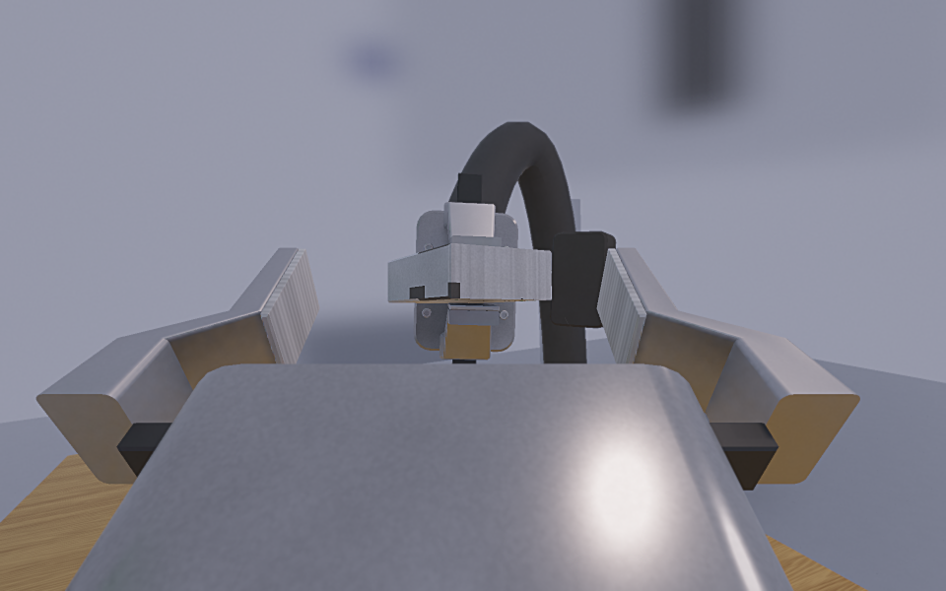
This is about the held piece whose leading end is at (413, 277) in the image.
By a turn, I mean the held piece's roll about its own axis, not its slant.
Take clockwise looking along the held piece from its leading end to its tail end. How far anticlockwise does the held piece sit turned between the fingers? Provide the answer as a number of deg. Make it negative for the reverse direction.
4
